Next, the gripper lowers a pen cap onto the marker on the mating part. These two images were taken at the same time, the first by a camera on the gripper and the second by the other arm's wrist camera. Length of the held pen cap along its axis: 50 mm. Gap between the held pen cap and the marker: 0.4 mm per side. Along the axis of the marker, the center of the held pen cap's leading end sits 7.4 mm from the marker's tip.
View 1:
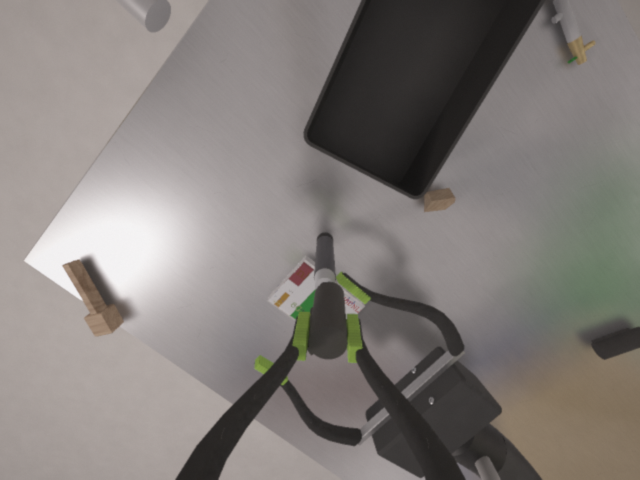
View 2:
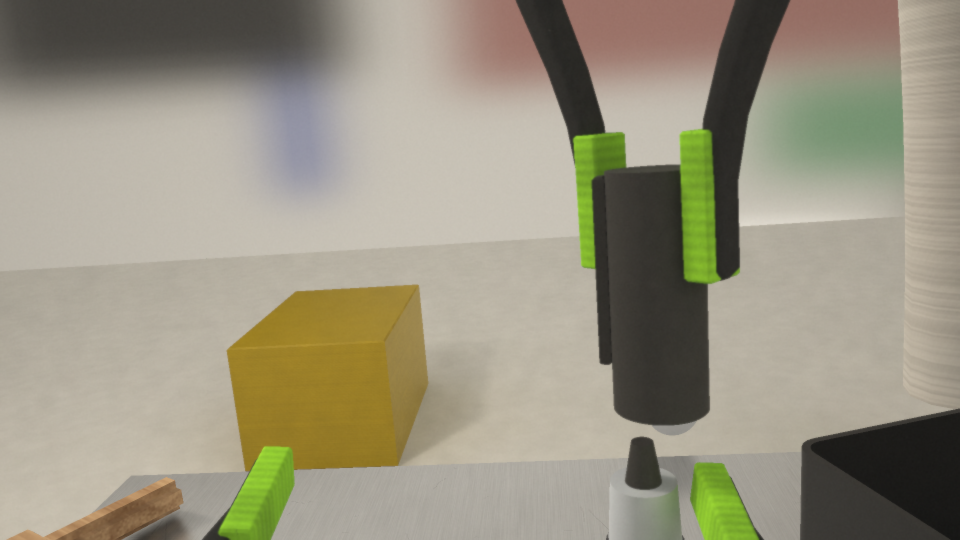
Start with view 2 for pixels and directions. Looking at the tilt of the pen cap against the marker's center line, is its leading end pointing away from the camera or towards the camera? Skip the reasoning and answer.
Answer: towards
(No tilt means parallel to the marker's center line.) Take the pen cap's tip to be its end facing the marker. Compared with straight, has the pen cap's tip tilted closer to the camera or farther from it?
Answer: Closer to the camera.
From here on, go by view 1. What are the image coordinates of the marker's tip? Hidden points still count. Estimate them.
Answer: (324, 293)
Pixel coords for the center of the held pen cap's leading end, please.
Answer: (329, 295)
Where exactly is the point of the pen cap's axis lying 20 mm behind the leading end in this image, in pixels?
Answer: (328, 311)
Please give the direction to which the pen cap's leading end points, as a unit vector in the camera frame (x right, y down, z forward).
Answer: [0.03, -0.31, 0.95]
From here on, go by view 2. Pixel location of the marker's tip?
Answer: (642, 441)
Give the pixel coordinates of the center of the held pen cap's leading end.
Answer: (661, 408)
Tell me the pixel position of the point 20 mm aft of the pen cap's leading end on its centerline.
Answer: (658, 315)
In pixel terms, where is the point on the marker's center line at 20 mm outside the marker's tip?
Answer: (639, 352)
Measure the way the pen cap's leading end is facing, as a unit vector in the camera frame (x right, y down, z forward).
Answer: [0.07, 0.98, 0.18]
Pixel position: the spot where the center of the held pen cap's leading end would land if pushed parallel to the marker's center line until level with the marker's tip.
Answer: (662, 441)
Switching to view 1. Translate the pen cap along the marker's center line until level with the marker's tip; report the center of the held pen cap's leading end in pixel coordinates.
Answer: (329, 289)
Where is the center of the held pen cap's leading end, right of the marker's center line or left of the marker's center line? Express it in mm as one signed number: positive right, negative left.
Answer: +3.1
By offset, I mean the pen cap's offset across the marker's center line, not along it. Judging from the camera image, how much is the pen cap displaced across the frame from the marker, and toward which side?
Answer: 3.1 mm toward the right
